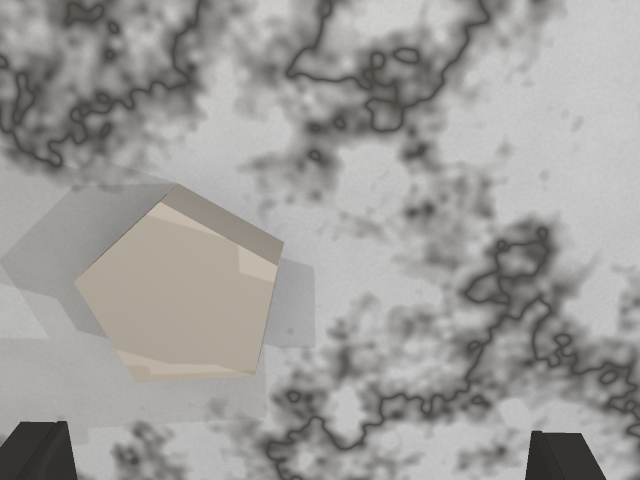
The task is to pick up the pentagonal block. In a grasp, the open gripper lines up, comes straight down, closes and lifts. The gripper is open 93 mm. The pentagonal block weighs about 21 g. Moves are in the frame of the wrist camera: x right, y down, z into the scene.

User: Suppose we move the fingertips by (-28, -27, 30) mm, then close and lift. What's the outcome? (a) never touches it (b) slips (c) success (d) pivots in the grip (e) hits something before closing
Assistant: c

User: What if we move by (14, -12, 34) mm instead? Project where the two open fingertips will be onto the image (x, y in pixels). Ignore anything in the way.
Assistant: (177, 371) and (533, 377)

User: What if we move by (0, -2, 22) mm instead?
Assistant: (112, 425) and (493, 433)
